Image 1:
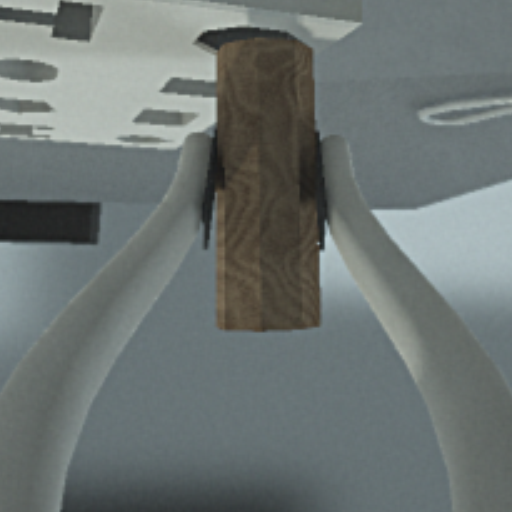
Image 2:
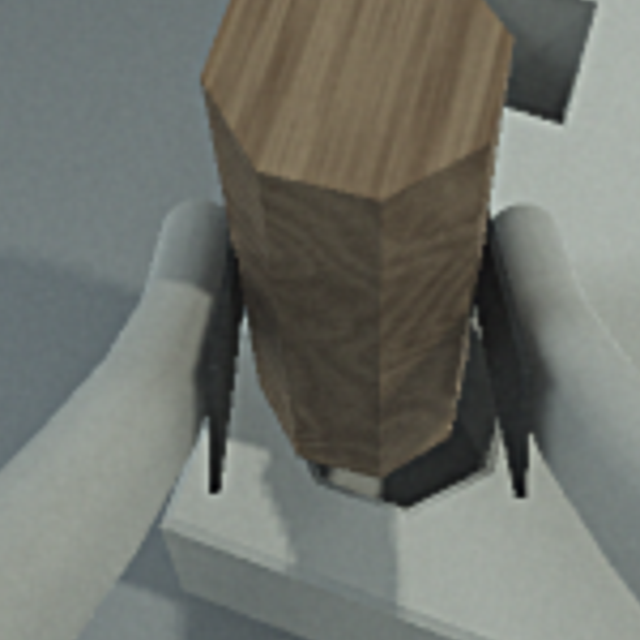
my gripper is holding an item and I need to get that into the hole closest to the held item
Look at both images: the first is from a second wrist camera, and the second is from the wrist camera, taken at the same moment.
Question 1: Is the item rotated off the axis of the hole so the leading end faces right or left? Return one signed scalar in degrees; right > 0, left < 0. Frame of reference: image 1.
-2
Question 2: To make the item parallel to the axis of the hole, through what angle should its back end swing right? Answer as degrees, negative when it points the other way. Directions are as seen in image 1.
-2
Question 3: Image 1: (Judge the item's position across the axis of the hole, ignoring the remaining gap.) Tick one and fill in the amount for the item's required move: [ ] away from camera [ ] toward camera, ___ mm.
Toward camera, 1 mm
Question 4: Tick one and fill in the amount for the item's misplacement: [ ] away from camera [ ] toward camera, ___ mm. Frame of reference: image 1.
Away from camera, 1 mm
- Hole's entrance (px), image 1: (248, 43)
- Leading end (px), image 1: (264, 51)
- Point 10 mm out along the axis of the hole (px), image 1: (247, 83)
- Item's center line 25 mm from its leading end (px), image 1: (265, 151)
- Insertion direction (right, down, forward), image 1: [0.02, -0.97, 0.24]
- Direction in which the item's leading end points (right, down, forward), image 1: [-0.02, -0.97, 0.22]
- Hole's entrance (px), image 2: (397, 388)
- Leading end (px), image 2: (363, 371)
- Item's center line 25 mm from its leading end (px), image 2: (361, 279)
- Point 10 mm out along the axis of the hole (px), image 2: (401, 357)
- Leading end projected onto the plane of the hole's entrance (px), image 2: (363, 375)
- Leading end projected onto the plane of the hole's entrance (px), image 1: (264, 46)
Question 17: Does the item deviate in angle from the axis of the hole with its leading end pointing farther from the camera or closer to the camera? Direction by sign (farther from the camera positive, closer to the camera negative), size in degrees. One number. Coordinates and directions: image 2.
-1
